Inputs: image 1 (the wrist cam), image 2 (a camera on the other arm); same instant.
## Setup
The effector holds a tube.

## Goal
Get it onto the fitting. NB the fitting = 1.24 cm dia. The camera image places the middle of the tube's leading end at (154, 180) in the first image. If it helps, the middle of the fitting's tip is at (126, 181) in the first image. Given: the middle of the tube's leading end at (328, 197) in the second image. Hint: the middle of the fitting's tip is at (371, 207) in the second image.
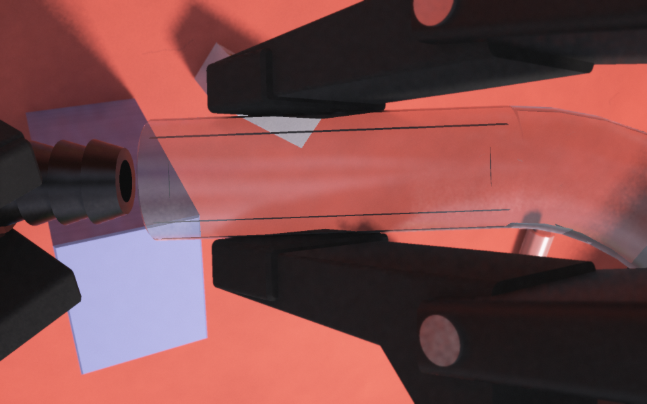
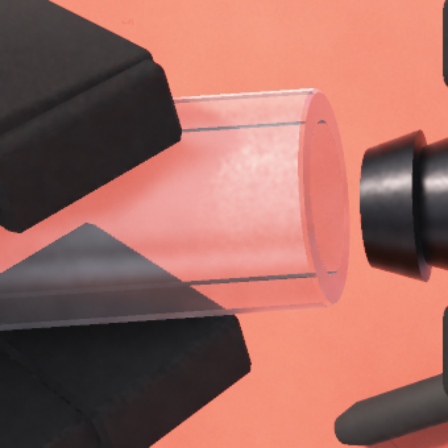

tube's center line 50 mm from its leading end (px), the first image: (494, 167)
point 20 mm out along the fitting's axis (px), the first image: (263, 178)
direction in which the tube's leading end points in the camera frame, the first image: [-1.00, 0.04, 0.01]
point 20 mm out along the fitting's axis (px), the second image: (124, 218)
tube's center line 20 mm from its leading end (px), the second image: (83, 214)
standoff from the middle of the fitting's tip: 3.7 mm
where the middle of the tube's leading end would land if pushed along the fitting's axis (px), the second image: (373, 195)
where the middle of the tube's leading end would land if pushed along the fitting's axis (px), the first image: (129, 180)

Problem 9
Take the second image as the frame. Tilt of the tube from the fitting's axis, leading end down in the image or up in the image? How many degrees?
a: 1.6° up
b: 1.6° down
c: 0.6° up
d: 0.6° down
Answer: a

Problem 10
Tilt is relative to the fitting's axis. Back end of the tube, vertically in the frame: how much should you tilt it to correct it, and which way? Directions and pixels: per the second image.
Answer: 1.6°, up

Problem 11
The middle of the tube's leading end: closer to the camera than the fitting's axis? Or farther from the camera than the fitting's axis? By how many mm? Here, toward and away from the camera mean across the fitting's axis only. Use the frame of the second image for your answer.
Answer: farther, 1.3 mm

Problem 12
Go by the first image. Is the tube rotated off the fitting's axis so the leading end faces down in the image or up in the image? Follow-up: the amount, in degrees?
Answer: down, 0.8°
